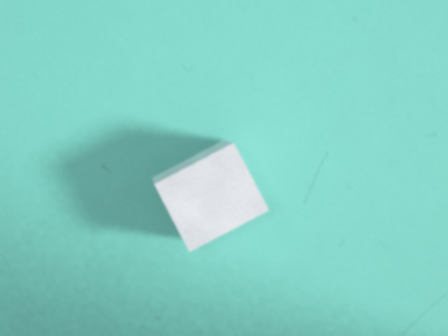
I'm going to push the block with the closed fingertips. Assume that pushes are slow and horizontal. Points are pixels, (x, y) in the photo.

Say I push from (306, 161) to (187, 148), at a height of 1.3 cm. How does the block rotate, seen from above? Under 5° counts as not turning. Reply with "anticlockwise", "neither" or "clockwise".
anticlockwise
